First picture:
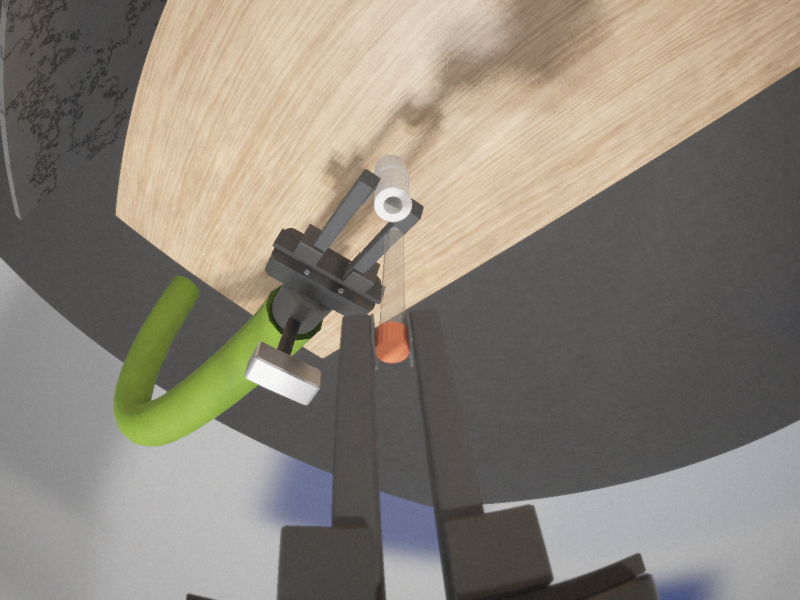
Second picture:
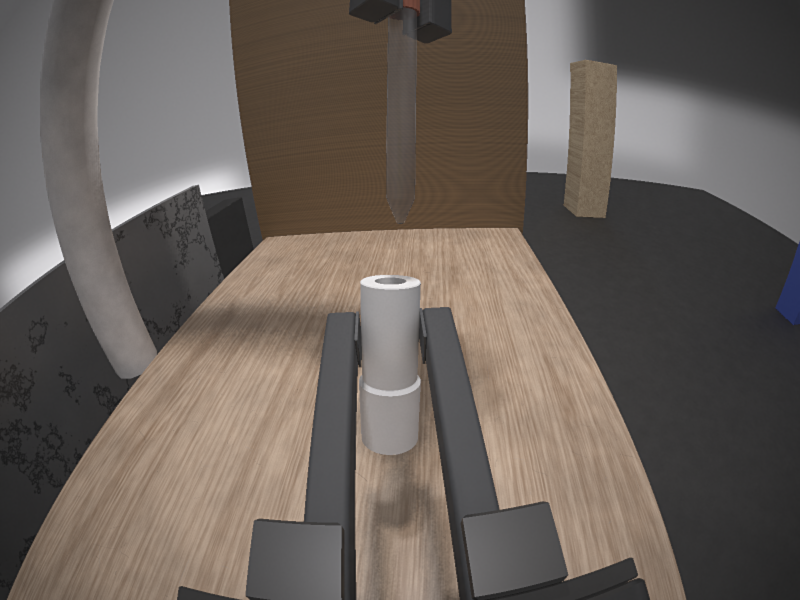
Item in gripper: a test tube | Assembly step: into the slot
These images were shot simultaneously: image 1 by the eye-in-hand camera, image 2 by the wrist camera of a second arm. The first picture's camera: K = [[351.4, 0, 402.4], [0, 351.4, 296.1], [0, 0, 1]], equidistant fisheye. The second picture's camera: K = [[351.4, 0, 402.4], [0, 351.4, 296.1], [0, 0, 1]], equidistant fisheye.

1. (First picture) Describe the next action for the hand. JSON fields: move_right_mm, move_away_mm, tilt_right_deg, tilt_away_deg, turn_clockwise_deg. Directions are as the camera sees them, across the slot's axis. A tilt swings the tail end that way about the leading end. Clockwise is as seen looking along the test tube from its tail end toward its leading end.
{"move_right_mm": 0.1, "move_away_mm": -5.3, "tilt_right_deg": 3, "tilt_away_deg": -2, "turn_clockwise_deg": 0}
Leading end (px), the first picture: (394, 229)
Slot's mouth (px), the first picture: (393, 205)
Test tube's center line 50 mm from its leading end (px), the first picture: (393, 283)
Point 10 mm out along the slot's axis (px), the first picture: (393, 211)
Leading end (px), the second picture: (400, 223)
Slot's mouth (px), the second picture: (390, 280)
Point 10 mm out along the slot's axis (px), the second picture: (390, 255)
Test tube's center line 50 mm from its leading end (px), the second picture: (401, 87)
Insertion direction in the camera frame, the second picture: [-0.02, 0.96, 0.27]
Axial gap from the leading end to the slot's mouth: 22.4 mm
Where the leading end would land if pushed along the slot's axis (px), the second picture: (399, 283)
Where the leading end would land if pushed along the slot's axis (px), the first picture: (393, 213)
